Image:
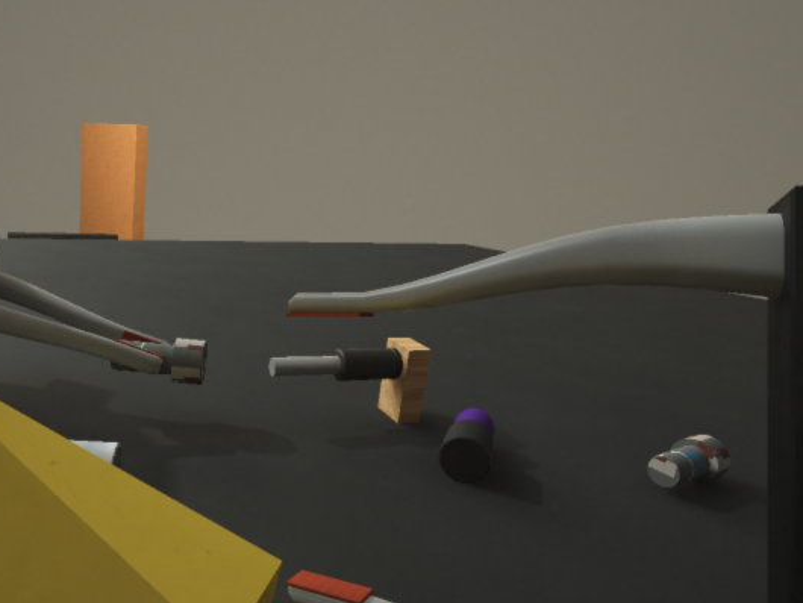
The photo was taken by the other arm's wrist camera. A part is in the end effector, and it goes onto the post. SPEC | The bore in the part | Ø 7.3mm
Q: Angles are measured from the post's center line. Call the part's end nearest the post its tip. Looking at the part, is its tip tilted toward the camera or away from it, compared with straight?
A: toward
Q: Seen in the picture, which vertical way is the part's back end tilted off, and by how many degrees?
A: Up, 7°
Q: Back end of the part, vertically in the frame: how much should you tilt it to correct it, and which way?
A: 7°, down
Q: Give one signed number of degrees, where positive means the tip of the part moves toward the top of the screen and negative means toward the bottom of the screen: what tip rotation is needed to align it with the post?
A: 7
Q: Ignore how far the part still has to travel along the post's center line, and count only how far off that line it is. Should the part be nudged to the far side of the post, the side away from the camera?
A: No
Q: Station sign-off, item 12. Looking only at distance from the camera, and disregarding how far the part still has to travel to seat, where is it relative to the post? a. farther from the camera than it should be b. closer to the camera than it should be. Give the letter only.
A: a
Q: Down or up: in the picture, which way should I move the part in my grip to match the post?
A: down
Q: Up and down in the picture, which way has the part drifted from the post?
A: Up
